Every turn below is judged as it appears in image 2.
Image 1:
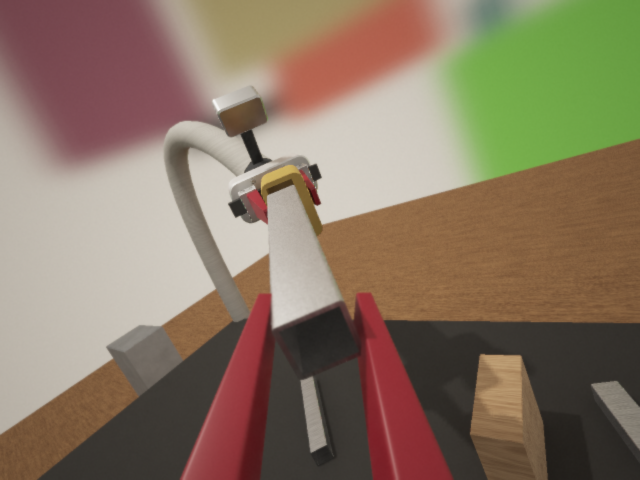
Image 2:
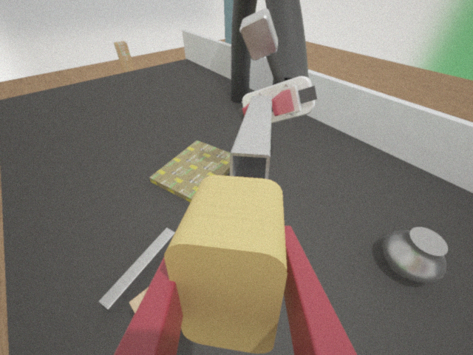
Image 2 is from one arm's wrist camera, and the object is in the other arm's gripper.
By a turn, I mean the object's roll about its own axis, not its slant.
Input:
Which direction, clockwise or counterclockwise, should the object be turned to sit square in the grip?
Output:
Counterclockwise
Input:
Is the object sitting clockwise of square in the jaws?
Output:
Yes
